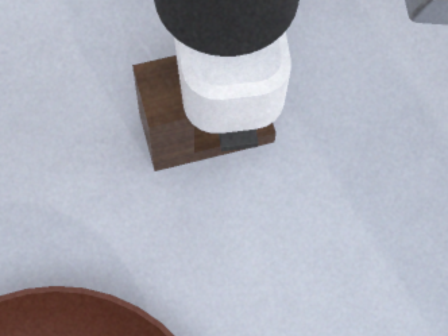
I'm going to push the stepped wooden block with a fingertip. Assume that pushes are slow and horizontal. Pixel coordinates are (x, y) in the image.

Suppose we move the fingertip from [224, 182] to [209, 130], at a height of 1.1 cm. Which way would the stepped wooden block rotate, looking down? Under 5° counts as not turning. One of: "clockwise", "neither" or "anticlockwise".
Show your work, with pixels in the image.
In the image, it goes mostly up.
The center of mass is at [184, 116]. Projected to the push's height, it's at [184, 126].
The push's line passes right of the center of mass.
Pushing up, right of the center of mass, turns it counterclockwise.
Answer: anticlockwise
